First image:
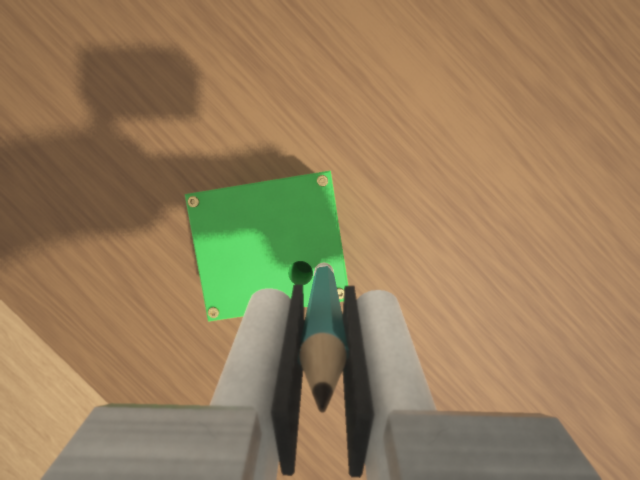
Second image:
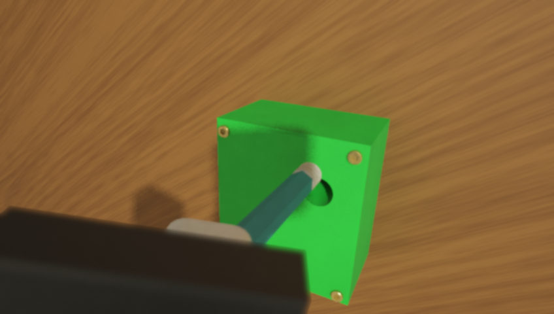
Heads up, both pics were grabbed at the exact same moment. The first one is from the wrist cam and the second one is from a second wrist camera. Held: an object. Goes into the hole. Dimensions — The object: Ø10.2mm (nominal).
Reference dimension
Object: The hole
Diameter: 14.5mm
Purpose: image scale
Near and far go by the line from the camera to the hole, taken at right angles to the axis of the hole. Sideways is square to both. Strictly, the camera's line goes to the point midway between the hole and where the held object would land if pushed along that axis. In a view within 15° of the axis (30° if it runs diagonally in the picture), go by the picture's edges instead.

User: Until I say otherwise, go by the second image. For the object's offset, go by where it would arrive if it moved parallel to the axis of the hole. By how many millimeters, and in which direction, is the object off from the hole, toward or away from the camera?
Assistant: 11.3 mm toward the camera
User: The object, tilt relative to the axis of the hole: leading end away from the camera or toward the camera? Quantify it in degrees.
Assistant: 0 degrees
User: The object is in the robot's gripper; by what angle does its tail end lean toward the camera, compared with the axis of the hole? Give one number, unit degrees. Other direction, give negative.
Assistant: 0
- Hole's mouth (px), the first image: (300, 273)
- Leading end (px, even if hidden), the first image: (324, 271)
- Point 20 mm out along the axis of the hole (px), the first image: (296, 280)
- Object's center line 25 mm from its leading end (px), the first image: (323, 282)
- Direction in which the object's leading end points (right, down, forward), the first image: [0.02, -0.05, 1.00]
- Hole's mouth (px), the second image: (317, 192)
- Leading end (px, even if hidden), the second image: (310, 172)
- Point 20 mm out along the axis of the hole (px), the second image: (301, 212)
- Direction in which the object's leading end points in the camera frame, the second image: [0.43, -0.33, 0.84]
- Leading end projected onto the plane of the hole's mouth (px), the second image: (319, 164)
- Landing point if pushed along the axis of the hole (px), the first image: (324, 268)
